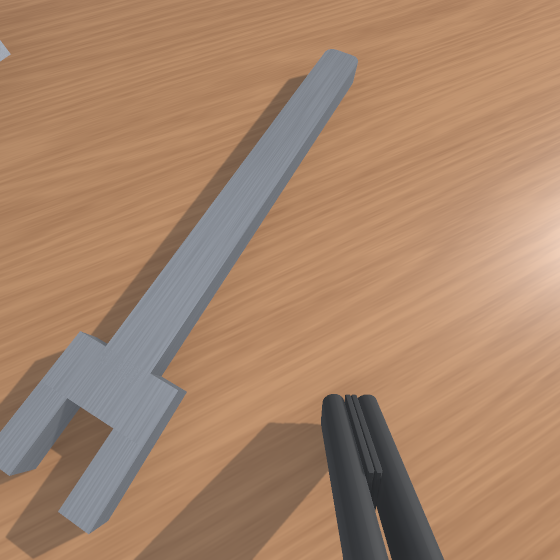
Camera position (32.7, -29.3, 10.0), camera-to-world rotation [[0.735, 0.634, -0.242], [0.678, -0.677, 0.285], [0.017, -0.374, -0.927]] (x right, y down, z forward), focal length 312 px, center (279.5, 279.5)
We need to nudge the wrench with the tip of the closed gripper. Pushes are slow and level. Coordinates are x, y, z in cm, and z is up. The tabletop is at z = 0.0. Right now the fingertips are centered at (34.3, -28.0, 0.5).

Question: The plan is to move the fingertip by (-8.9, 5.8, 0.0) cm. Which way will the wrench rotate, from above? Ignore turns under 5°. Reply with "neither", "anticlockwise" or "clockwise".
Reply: anticlockwise

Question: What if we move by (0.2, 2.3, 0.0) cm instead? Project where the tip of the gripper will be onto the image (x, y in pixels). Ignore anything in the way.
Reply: (402, 357)

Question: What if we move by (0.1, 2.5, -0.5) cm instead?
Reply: (396, 352)

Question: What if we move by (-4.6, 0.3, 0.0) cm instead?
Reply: (241, 299)
